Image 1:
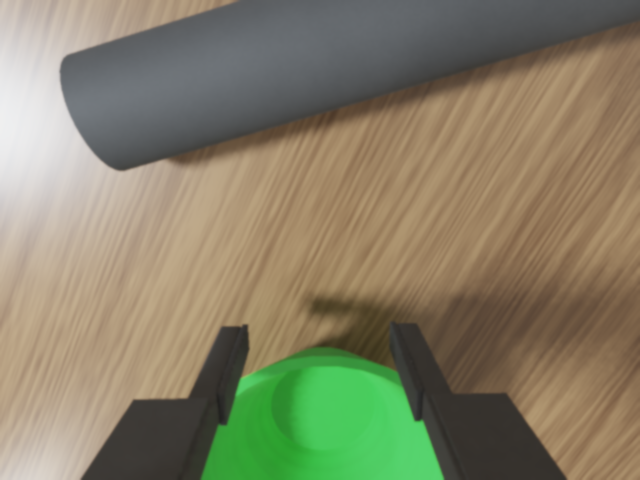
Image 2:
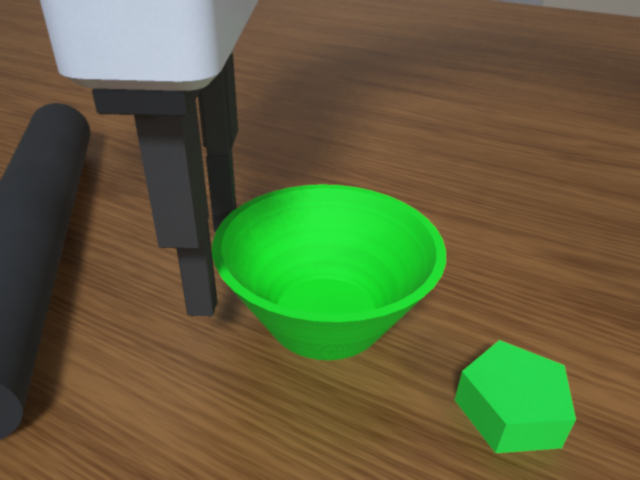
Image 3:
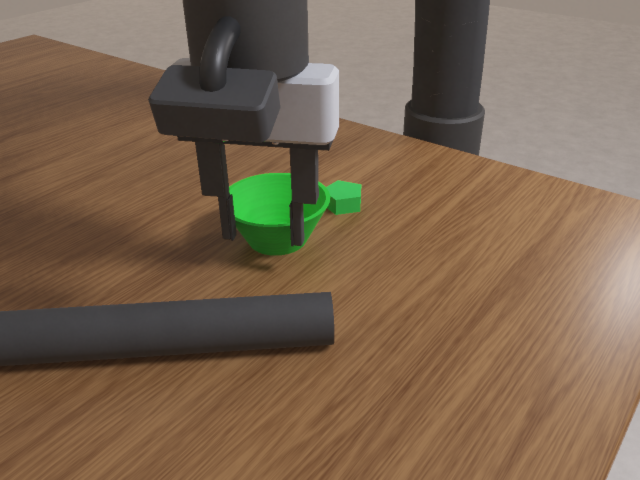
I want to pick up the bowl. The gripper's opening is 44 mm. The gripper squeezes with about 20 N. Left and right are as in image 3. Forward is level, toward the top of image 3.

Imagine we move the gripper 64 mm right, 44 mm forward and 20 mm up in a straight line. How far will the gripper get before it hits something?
About 3 mm
